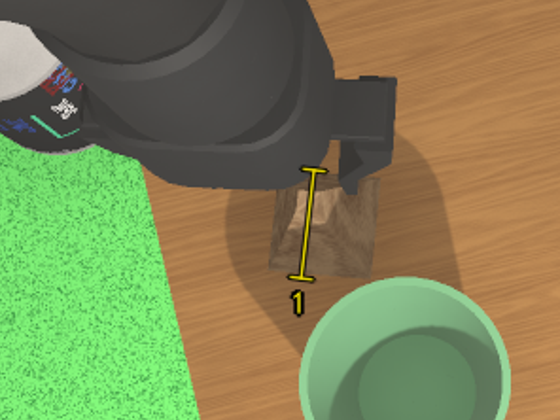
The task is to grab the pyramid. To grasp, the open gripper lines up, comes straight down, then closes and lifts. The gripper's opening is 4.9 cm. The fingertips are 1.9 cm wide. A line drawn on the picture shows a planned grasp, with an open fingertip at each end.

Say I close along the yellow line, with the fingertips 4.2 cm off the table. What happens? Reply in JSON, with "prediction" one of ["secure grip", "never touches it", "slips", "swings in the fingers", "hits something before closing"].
{"prediction": "secure grip"}
